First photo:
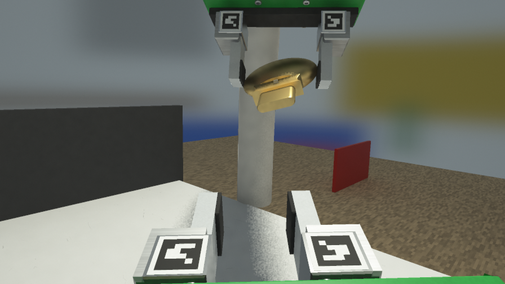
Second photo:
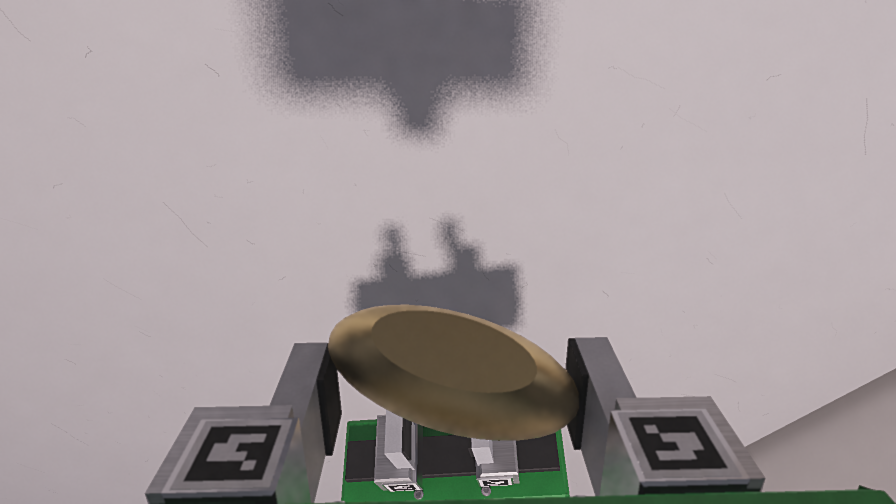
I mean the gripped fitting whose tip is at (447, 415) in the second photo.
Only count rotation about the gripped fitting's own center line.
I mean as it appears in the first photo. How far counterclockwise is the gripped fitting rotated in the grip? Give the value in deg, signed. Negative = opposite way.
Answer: +17

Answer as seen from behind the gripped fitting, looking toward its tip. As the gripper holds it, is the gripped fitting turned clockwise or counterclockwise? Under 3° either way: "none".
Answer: Clockwise

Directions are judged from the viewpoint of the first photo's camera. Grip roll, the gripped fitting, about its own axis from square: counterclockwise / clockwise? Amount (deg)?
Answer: 17° counterclockwise
